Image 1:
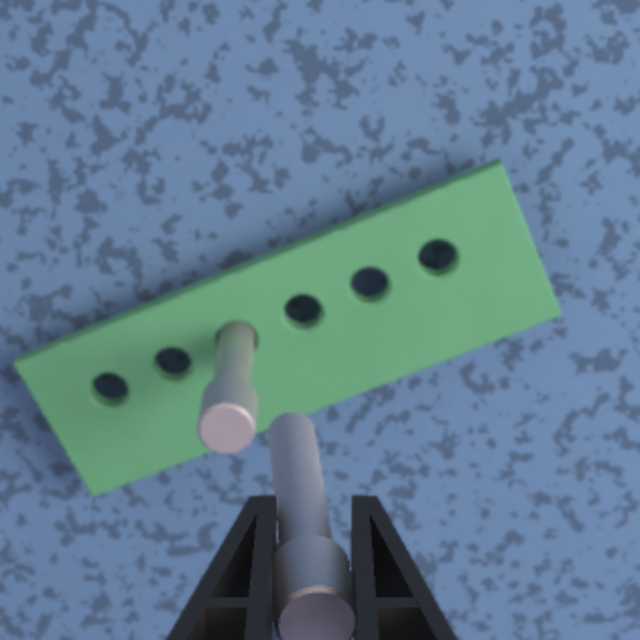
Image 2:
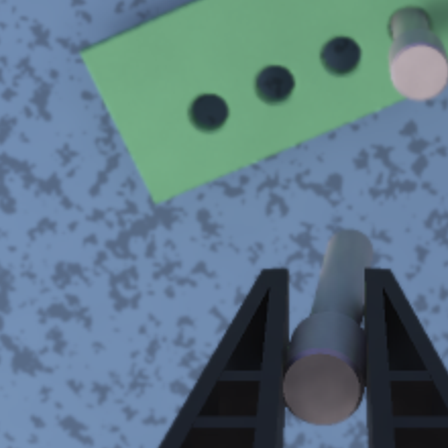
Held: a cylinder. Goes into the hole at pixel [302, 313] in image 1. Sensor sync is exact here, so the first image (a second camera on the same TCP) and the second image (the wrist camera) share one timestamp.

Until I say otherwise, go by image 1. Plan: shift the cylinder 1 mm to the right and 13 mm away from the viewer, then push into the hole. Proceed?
Not yet. Tilt the cylinder's rear end 4.7° to the left, pivoting on its tip. Then make that move, and push it straight in.
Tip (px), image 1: [291, 431]
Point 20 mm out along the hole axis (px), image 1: [301, 359]
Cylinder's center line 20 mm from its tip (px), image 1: [301, 505]
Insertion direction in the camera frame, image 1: [0.00, -0.45, 0.89]
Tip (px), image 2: [350, 250]
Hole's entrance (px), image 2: [342, 55]
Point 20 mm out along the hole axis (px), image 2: [343, 81]
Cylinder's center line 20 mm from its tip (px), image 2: [339, 303]
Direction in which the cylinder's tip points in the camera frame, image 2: [0.08, -0.29, 0.95]
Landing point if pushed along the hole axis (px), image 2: [346, 121]
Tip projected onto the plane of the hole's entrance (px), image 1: [298, 250]

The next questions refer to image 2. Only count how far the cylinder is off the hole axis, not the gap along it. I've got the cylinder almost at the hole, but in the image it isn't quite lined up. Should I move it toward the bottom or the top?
top

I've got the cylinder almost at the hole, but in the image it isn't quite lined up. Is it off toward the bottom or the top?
bottom
